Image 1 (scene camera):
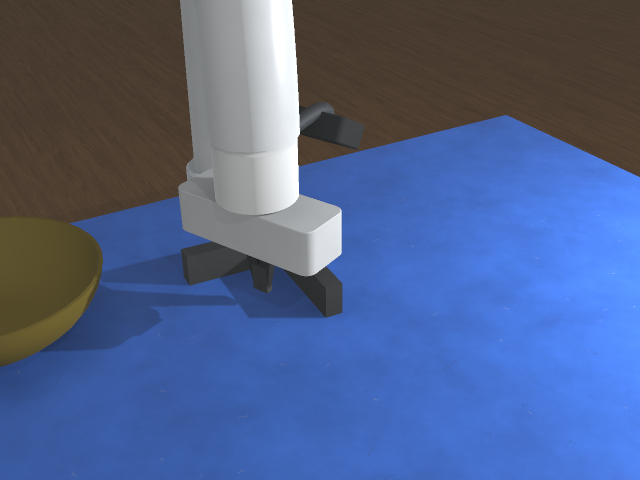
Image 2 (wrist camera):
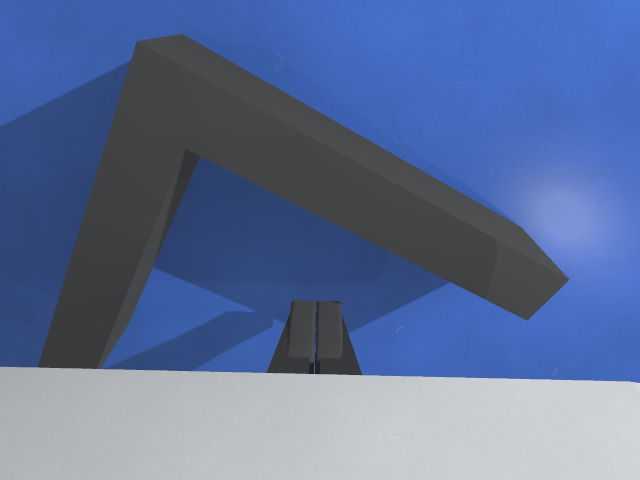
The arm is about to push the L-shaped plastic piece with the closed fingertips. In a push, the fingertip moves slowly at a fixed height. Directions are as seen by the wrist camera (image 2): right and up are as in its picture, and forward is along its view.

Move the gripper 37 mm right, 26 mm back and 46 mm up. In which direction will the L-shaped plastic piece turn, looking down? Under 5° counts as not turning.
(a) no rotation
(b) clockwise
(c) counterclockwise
c

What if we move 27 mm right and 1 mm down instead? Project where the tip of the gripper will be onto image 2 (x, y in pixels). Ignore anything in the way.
[397, 312]

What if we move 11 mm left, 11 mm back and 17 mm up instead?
[280, 259]
